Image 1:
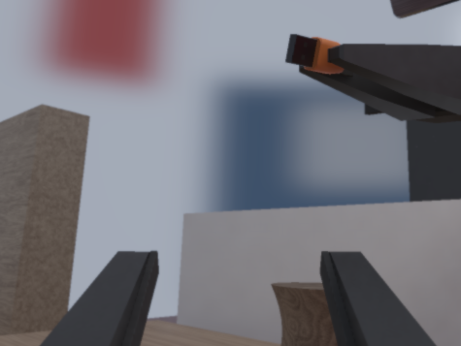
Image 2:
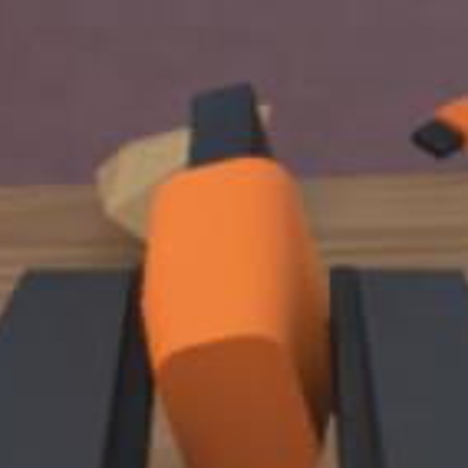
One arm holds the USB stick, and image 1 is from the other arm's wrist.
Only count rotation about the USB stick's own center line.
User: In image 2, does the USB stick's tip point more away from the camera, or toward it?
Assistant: Away
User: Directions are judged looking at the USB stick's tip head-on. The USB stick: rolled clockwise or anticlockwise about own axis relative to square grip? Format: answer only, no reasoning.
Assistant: Clockwise
